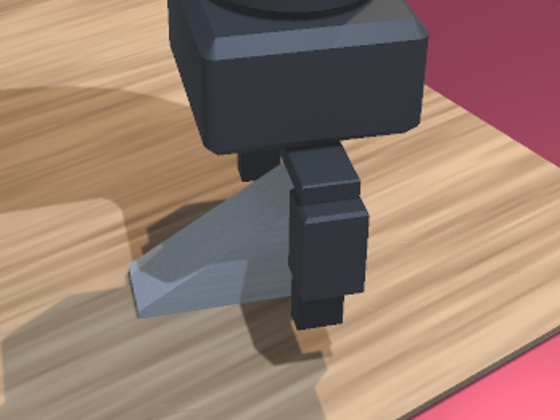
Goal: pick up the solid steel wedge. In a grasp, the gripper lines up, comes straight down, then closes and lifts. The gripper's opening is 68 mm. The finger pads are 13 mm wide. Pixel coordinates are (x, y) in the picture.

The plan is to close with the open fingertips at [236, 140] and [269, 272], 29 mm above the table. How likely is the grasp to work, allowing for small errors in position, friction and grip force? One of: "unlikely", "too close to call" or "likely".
too close to call
